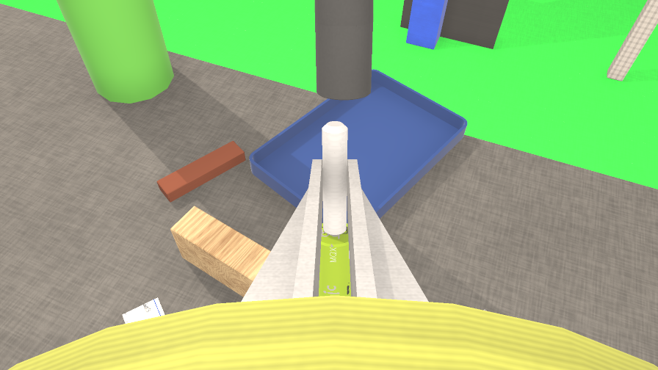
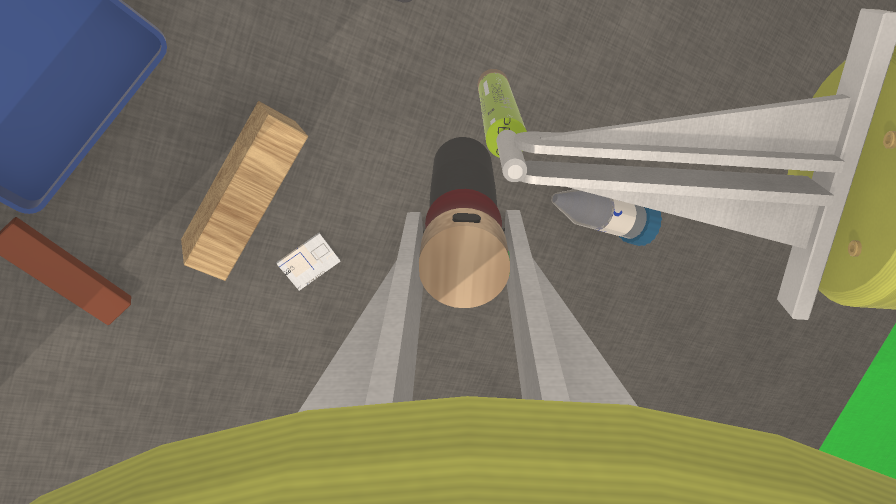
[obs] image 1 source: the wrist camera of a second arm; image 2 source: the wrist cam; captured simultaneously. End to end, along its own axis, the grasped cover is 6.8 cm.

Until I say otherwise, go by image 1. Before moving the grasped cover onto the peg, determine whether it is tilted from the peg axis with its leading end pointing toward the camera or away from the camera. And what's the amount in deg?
0 degrees
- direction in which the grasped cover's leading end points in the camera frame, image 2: [0.00, -0.42, 0.91]
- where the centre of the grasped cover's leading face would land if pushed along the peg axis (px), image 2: (462, 160)
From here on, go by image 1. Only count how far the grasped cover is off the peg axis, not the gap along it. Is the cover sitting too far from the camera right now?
Yes
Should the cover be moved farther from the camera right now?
No
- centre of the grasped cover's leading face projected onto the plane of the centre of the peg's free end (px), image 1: (343, 106)
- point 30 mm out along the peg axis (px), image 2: (524, 207)
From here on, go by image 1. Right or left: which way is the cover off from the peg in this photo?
It's off to the right.
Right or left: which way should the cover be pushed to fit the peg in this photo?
It should be pushed to the left.
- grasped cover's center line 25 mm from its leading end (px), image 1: (344, 8)
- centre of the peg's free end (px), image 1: (334, 123)
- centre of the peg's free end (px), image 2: (515, 172)
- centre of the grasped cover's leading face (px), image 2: (462, 165)
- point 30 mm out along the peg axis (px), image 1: (334, 15)
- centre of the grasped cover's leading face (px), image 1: (343, 92)
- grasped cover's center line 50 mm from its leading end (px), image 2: (463, 233)
